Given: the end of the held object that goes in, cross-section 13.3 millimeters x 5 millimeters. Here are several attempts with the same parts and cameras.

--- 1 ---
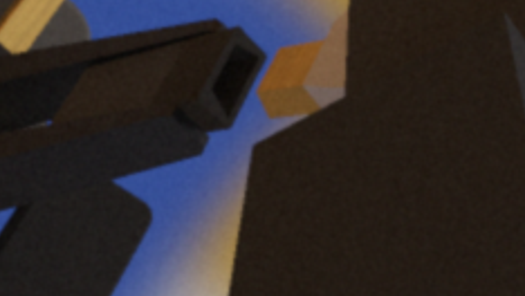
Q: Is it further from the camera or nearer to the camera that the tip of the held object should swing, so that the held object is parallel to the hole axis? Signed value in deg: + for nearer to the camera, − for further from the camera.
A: -2
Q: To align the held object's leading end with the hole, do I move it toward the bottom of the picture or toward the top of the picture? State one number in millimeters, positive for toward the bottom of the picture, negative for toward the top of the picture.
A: -2.0
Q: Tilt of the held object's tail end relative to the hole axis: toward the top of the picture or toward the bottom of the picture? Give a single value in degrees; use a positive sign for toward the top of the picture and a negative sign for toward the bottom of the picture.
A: -2
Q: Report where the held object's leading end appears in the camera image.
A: [275, 79]
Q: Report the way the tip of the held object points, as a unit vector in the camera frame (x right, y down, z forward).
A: [-0.78, 0.14, 0.61]

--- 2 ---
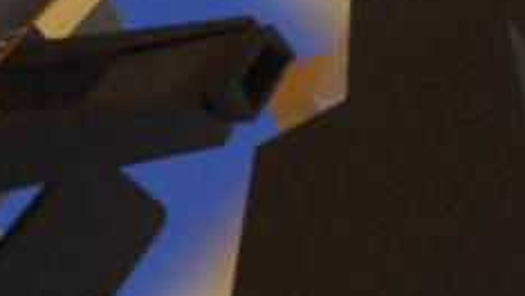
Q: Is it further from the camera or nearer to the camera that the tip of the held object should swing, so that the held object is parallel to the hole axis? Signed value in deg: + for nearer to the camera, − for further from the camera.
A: 0
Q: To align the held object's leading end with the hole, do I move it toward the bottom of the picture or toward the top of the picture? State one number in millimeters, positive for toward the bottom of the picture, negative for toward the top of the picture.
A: -4.5
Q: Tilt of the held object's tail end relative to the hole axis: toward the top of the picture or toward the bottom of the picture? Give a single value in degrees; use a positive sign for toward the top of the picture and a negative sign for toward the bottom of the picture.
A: +3
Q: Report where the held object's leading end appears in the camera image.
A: [286, 94]
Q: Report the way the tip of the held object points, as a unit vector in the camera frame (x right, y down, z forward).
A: [-0.75, 0.19, 0.64]

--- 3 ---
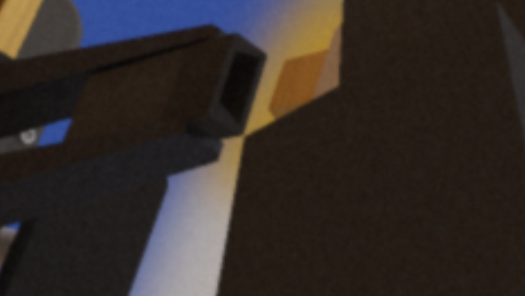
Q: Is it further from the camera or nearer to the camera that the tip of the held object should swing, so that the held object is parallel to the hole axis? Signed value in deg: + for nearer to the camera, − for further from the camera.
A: 0
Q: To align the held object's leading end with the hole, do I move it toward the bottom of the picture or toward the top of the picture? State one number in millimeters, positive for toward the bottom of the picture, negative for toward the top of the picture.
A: -3.4
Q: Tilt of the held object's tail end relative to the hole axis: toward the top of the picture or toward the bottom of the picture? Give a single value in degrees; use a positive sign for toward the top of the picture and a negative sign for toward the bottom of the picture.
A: 0
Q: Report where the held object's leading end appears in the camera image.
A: [285, 92]
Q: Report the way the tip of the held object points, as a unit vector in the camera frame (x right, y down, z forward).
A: [-0.75, 0.19, 0.64]

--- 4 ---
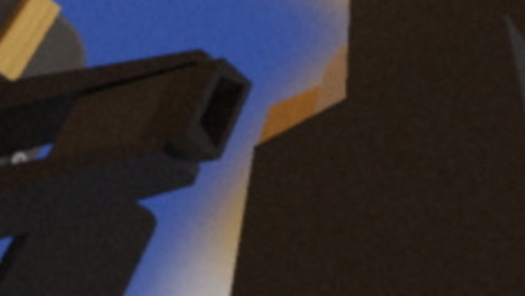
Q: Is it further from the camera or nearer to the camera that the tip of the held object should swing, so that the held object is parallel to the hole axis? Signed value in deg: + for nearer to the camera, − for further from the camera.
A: -11
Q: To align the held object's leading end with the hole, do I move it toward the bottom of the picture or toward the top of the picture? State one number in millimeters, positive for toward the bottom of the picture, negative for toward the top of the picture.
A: -6.8
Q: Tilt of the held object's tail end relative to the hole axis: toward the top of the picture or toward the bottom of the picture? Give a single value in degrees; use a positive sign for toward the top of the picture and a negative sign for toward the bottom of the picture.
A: +9
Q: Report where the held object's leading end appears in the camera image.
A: [271, 137]
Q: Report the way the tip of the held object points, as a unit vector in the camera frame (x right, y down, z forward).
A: [-0.81, 0.35, 0.46]

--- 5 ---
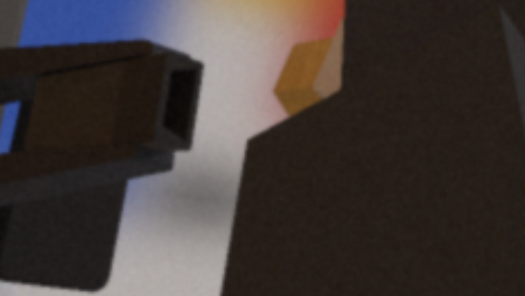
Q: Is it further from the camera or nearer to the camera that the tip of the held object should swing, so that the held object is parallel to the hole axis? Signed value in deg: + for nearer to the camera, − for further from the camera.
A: +2
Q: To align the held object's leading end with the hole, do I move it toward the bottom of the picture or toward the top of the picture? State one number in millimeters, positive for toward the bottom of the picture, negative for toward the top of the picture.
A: +1.7
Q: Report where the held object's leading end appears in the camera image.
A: [291, 76]
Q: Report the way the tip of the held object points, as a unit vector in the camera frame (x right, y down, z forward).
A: [-0.72, 0.12, 0.69]
